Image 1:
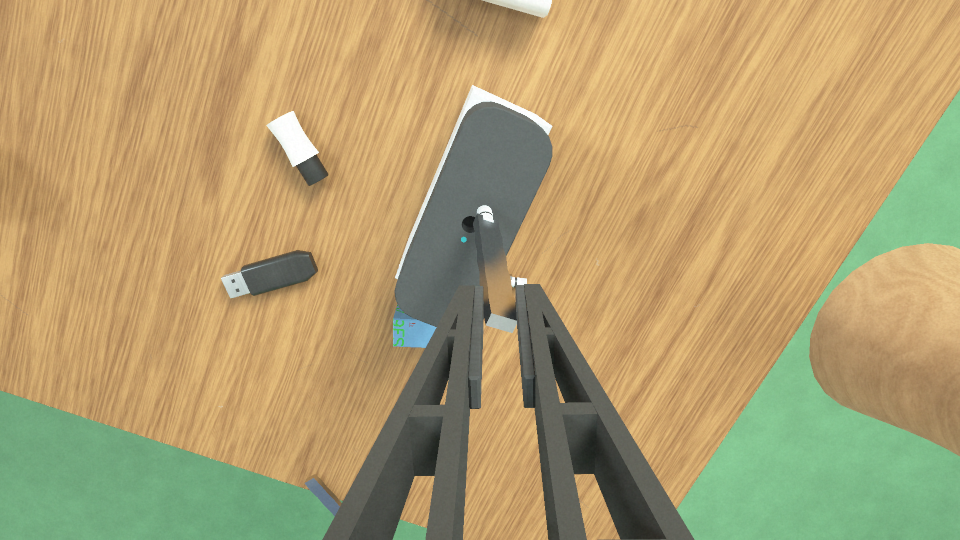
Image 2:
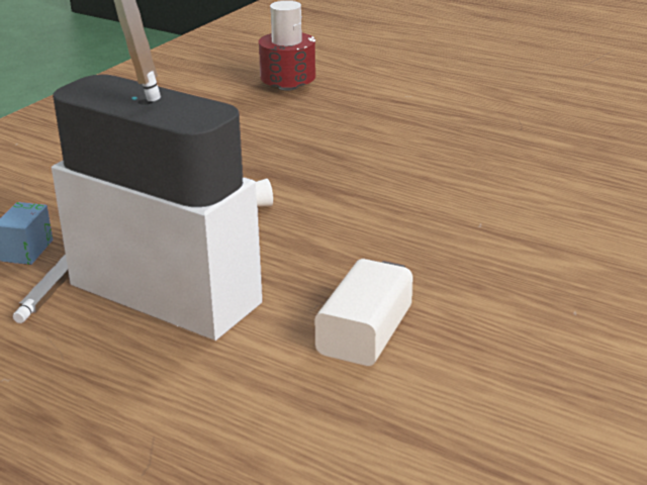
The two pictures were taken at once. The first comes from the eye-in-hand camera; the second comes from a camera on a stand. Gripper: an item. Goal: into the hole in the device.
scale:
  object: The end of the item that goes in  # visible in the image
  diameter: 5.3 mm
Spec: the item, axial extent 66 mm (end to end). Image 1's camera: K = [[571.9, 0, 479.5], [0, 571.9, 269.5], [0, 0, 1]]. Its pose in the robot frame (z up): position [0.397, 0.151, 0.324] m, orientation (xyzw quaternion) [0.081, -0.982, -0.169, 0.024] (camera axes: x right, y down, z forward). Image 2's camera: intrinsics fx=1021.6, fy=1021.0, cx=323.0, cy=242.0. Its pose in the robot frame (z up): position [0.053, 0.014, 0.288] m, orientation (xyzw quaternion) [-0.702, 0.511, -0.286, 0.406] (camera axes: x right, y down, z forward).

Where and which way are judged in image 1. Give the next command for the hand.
Tilt the item's rear end 2.3 degrees to the left and 9.7 degrees toward the top of the picture, pivoting on its tip. Shift the item 5 mm to the left and 5 mm toward the bottom of the picture. Then guide it straight in.
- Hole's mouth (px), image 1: (470, 224)
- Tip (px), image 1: (484, 212)
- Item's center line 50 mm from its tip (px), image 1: (496, 289)
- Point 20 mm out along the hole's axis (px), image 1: (470, 241)
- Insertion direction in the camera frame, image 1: [-0.02, -0.34, 0.94]
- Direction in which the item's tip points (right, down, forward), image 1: [-0.06, -0.49, 0.87]
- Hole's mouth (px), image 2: (145, 101)
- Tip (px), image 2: (153, 98)
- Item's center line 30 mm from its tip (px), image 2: (132, 25)
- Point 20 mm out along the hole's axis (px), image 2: (140, 53)
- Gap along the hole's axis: 4 mm
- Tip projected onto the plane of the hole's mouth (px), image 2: (154, 107)
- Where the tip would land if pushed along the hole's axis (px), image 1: (483, 209)
